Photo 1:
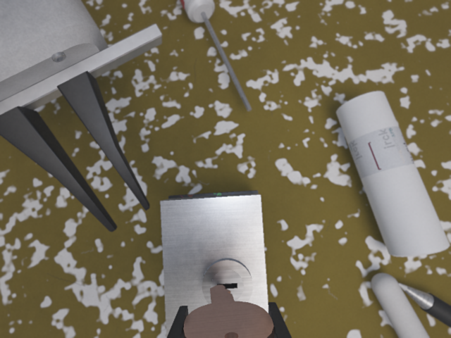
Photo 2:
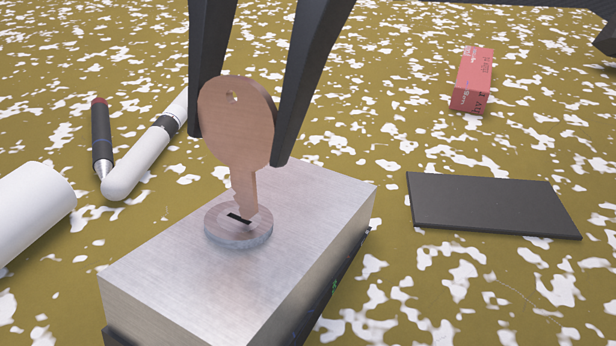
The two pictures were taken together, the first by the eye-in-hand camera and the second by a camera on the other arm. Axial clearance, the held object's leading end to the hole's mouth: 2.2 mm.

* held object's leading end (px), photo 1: (219, 287)
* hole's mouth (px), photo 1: (227, 286)
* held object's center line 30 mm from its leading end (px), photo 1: (227, 322)
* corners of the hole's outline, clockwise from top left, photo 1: (217, 284), (237, 282), (237, 288), (217, 289)
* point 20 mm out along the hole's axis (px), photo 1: (226, 307)
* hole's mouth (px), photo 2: (239, 218)
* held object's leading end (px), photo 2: (246, 217)
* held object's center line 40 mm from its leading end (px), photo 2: (235, 97)
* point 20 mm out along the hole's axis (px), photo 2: (240, 166)
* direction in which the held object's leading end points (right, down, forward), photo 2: [0.01, 0.90, 0.43]
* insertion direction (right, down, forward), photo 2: [-0.10, 0.87, 0.48]
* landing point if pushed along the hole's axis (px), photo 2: (246, 223)
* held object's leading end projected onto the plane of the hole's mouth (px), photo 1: (219, 285)
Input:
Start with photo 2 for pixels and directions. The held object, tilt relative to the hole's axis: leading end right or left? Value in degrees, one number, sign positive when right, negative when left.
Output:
6
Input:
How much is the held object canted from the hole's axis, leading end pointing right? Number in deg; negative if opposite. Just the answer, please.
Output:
6
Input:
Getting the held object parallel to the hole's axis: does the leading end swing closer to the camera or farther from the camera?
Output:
farther
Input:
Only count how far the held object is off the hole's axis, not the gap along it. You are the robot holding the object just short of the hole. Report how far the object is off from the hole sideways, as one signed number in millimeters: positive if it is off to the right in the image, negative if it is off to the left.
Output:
+2.4 mm
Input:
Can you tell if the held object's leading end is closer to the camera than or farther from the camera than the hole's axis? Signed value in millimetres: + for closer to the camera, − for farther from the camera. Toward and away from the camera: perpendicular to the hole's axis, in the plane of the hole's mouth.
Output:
2.6
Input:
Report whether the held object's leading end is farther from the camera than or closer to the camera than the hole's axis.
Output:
closer
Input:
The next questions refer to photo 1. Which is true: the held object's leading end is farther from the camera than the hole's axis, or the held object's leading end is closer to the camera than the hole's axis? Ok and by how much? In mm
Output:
closer, 0.2 mm
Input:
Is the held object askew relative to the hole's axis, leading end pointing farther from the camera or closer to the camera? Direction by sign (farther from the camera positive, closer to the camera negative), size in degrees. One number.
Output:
1
